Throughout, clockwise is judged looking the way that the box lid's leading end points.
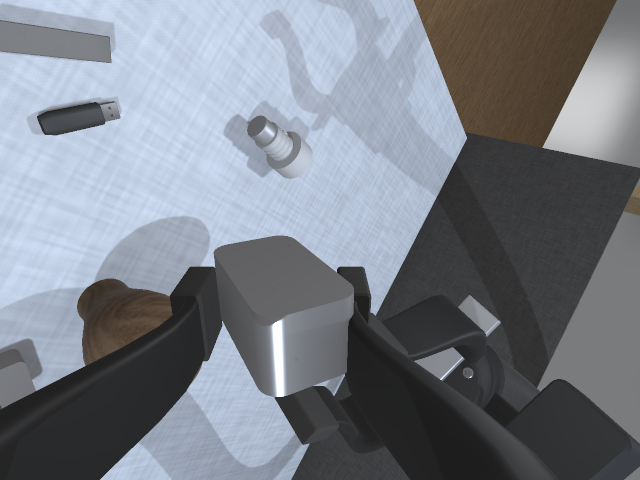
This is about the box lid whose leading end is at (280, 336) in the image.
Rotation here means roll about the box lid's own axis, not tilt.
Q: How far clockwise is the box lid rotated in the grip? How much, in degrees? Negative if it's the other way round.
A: -27.8
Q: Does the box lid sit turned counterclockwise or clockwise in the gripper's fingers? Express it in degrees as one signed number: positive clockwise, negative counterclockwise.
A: -27.8
